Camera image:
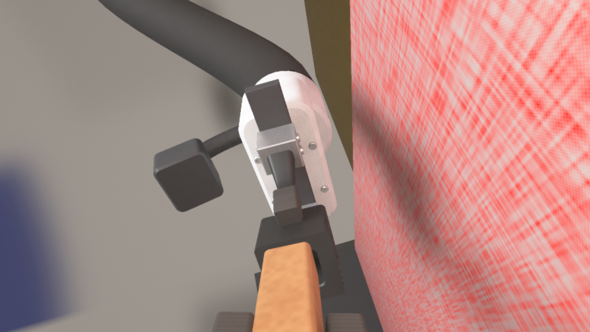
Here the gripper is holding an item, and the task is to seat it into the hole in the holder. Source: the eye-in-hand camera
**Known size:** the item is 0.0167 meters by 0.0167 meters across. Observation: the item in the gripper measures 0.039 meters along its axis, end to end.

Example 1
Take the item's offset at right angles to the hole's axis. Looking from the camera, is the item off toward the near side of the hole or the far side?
Near side

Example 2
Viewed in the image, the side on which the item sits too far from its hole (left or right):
Left
